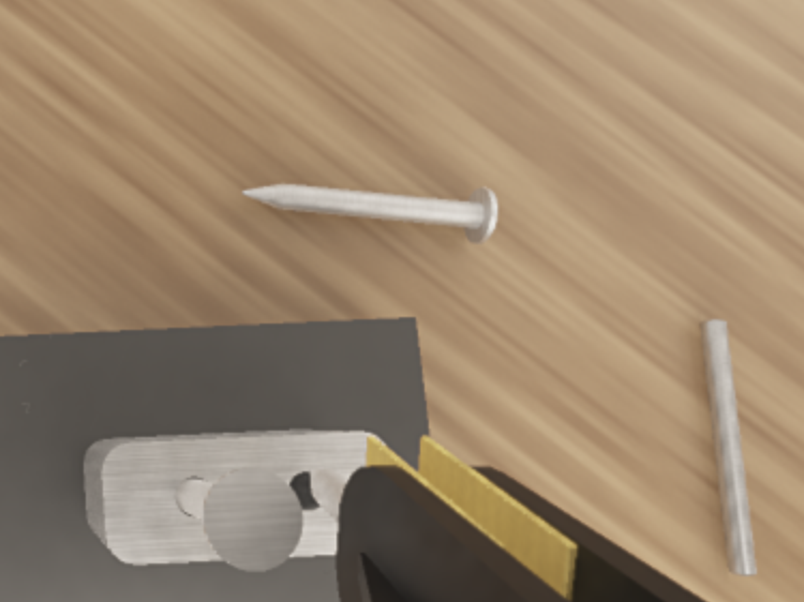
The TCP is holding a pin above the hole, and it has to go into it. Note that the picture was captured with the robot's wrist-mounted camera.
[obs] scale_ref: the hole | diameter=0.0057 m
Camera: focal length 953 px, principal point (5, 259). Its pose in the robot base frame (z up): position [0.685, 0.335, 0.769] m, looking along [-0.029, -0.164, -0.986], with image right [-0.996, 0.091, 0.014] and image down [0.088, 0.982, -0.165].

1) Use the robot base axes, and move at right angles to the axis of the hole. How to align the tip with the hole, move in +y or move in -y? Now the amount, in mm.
+y, 3.1 mm

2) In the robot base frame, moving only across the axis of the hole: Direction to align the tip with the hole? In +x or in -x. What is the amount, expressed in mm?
+x, 0.7 mm

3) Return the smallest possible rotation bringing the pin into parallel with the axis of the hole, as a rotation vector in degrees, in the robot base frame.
[15, -3, 0]

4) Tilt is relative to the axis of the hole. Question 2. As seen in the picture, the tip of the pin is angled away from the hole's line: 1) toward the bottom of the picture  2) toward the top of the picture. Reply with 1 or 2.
2

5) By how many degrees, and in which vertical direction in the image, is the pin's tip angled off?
15° up

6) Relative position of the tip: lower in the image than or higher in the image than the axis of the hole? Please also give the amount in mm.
higher, 3.2 mm

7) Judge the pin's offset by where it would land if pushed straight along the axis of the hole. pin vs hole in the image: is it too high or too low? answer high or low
high

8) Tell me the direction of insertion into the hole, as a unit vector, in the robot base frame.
[0.00, 0.00, -1.00]
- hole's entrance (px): (307, 491)
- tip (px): (312, 470)
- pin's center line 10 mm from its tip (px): (335, 493)
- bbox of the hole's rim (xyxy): [288, 471, 326, 511]
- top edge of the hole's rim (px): (310, 471)
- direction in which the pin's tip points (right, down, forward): [0.01, -0.10, 1.00]
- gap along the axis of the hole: 1.4 mm
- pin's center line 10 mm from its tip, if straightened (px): (337, 473)
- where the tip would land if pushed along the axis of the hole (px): (309, 469)
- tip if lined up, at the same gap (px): (310, 491)
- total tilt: 15 degrees
